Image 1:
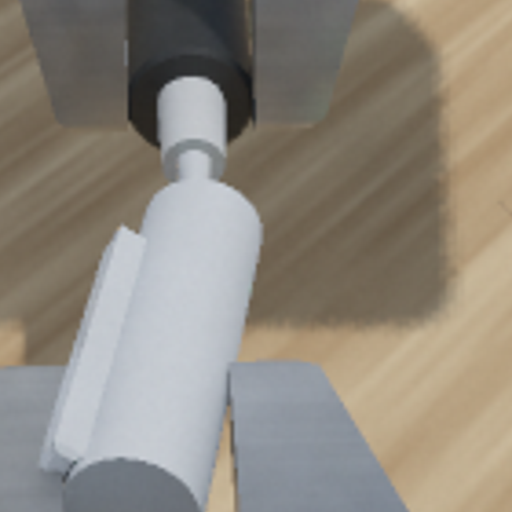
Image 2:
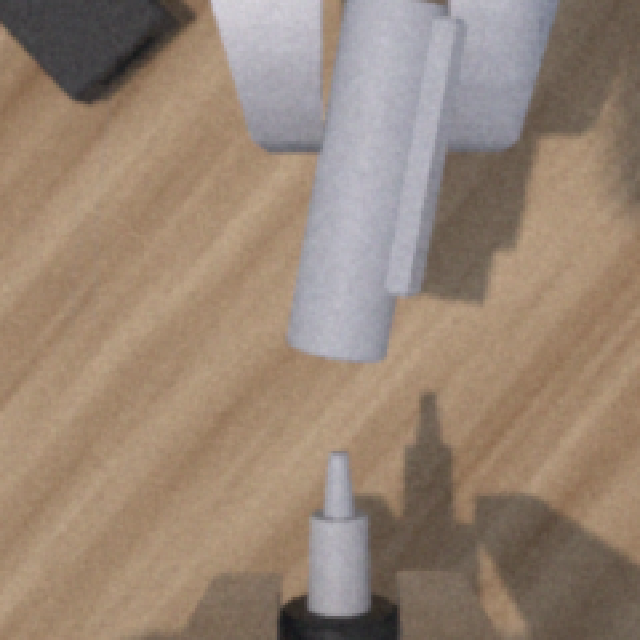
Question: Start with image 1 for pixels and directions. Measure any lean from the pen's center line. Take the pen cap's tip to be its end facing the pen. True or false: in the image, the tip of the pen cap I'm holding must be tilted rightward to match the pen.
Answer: False
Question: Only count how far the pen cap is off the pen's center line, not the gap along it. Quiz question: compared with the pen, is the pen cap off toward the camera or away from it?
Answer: Toward it
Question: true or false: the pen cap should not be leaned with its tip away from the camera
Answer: true
